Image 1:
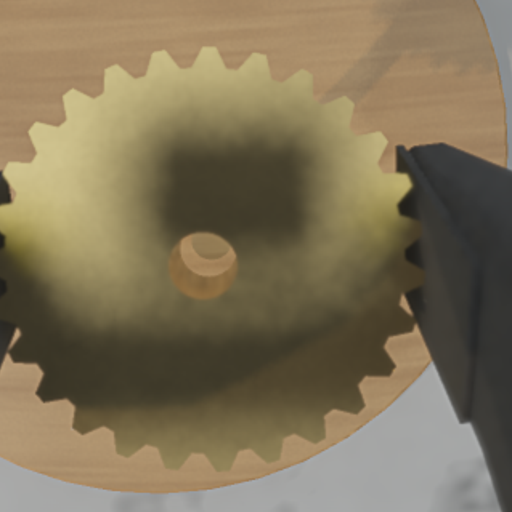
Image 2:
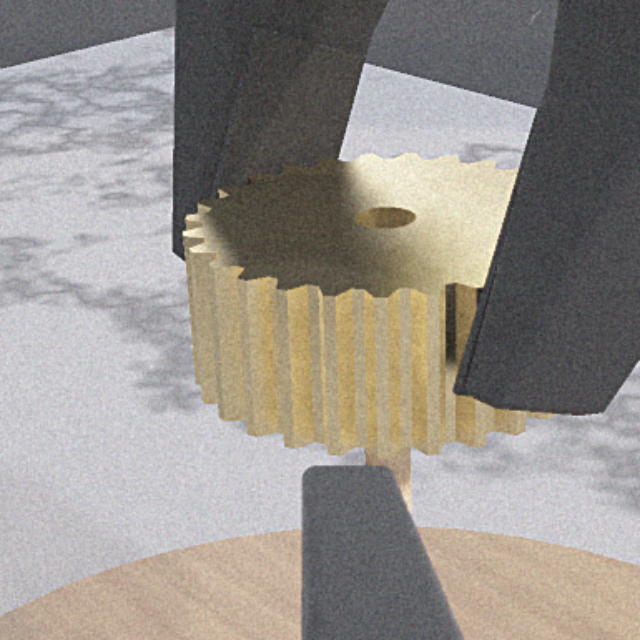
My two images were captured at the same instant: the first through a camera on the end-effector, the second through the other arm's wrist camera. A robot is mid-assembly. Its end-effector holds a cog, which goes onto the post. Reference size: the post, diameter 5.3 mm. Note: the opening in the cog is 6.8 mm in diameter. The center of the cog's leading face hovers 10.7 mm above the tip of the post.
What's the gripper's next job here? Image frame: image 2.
It's lined up and straight, so push it straight on.
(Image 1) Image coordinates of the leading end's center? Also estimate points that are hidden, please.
(208, 249)
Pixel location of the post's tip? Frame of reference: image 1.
(211, 240)
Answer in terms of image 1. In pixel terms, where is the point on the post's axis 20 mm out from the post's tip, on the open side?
(206, 255)
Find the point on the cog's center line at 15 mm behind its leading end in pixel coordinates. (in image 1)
(204, 262)
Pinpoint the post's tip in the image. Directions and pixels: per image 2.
(388, 448)
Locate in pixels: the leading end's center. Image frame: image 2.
(388, 365)
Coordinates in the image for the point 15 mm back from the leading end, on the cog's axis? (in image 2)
(385, 241)
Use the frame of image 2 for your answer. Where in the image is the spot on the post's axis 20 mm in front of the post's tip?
(385, 290)
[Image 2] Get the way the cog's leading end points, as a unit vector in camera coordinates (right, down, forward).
[0.05, 0.87, 0.49]
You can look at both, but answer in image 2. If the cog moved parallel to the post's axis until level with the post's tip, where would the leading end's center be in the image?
(389, 448)
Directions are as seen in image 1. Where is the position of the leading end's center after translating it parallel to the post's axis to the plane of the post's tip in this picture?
(211, 241)
